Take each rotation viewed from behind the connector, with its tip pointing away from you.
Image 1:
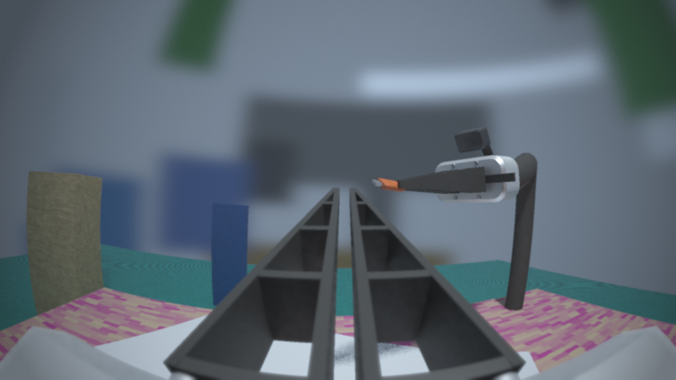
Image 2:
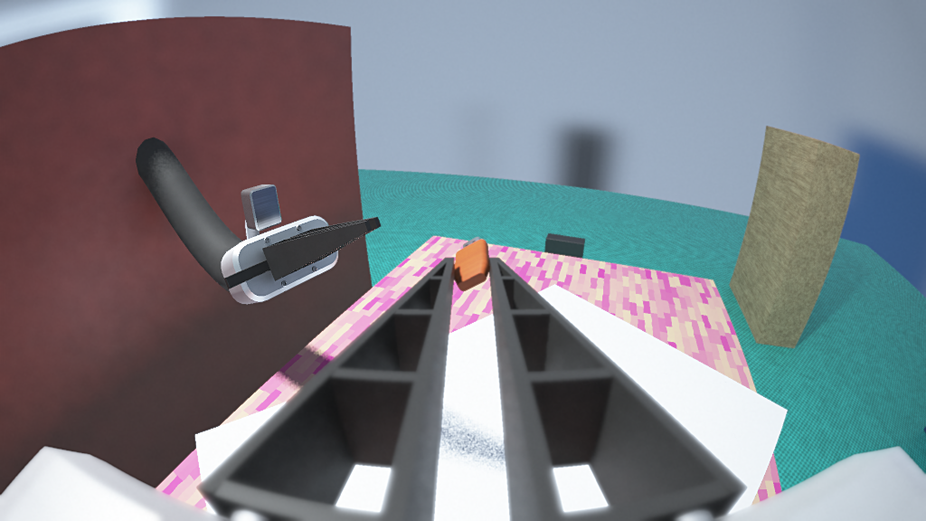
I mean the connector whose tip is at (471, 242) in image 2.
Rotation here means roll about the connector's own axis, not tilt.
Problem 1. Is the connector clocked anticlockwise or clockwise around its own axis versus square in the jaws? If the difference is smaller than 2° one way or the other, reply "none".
anticlockwise
